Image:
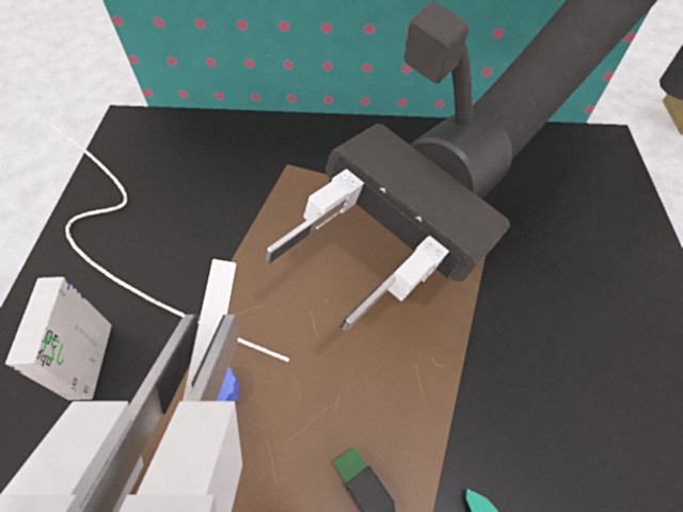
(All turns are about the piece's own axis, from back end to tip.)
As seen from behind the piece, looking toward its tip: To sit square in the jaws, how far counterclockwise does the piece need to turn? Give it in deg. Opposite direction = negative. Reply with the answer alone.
+17

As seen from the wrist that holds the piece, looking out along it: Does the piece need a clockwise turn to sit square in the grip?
no
